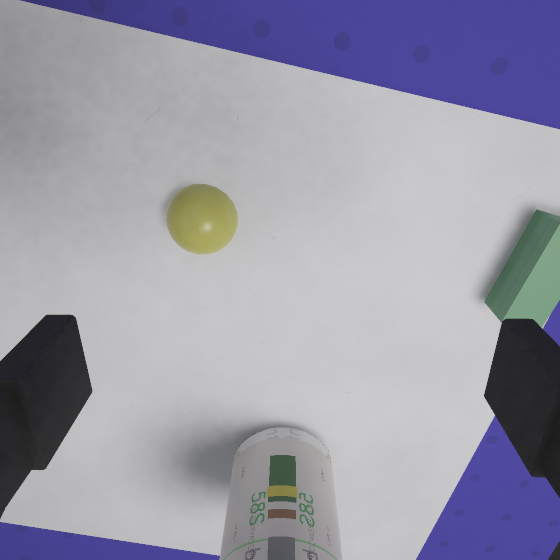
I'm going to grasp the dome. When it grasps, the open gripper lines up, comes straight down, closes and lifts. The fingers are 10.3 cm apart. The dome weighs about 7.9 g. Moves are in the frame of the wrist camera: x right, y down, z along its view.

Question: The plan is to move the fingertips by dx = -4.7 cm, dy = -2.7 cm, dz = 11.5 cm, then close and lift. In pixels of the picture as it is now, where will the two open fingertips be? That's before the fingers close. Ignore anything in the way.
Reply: (91, 265) and (292, 266)

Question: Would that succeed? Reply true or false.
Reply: false
